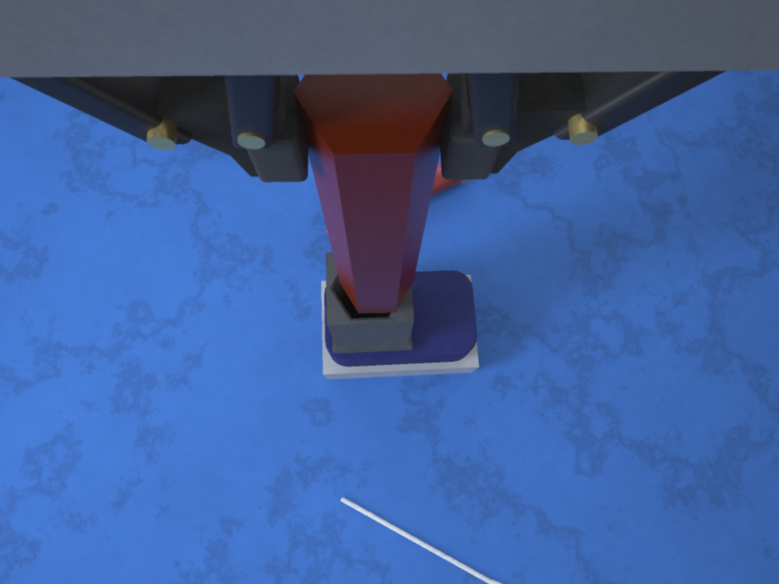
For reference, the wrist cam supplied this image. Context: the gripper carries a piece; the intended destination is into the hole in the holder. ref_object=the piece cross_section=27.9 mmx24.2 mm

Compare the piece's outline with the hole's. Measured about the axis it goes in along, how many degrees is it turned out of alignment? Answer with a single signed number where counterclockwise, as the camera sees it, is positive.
-2 degrees
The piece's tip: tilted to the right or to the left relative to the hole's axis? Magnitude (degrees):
0°
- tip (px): (376, 281)
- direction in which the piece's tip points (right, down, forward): [-0.02, 0.26, 0.97]
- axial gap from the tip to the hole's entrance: 5.6 mm
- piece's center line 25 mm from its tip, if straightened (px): (376, 261)
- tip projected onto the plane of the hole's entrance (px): (376, 285)
